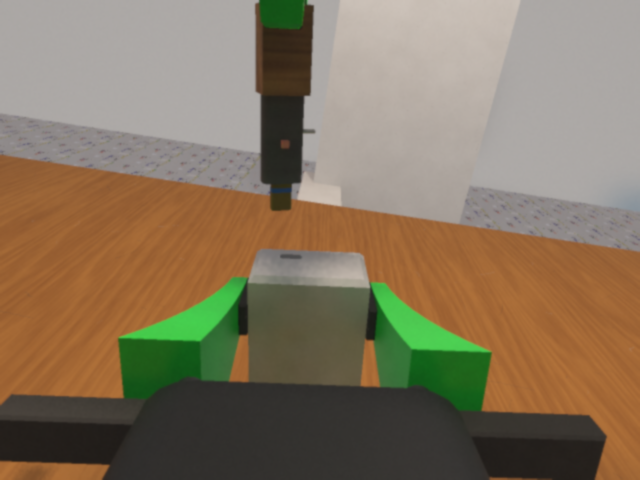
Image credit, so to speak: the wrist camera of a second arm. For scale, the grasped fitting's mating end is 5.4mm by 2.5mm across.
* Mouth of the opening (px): [291, 256]
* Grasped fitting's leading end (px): [280, 209]
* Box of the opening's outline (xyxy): [280, 254, 301, 258]
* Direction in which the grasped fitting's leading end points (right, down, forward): [-0.05, 0.93, 0.37]
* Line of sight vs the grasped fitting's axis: 72°
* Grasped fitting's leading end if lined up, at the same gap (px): [292, 216]
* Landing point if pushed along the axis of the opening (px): [280, 247]
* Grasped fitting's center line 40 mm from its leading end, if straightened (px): [283, 43]

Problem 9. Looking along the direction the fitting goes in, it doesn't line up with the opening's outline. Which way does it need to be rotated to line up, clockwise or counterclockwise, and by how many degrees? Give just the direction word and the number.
clockwise 18

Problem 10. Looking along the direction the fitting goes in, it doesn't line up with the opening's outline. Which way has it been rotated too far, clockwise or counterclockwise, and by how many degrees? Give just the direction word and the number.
counterclockwise 18

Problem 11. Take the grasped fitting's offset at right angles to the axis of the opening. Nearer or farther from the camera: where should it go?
nearer

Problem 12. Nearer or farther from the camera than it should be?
farther
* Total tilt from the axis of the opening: 0°
